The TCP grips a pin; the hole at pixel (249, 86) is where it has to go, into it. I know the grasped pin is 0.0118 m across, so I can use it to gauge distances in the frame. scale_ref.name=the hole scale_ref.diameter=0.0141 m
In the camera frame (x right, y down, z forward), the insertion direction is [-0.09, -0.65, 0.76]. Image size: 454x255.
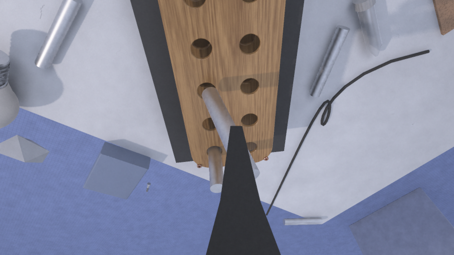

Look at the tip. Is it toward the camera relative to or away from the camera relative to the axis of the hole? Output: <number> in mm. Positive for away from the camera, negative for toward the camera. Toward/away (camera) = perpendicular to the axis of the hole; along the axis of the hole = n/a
-6.8
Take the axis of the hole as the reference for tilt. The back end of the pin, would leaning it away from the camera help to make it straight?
No
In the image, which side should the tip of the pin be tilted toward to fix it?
Right
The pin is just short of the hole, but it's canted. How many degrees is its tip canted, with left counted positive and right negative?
+12°
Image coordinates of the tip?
x=209, y=93
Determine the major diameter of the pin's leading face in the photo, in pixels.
17 px
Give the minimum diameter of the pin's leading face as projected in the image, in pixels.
13 px
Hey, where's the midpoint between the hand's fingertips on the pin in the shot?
x=235, y=144
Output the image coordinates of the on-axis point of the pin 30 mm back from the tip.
x=223, y=122
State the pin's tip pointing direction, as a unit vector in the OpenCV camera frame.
[-0.32, -0.69, 0.65]
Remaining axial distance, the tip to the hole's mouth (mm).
8.7 mm
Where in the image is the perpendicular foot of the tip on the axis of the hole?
x=251, y=93
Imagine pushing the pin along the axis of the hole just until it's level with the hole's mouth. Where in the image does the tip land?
x=209, y=87
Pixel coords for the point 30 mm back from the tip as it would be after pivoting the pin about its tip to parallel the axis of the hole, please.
x=212, y=119
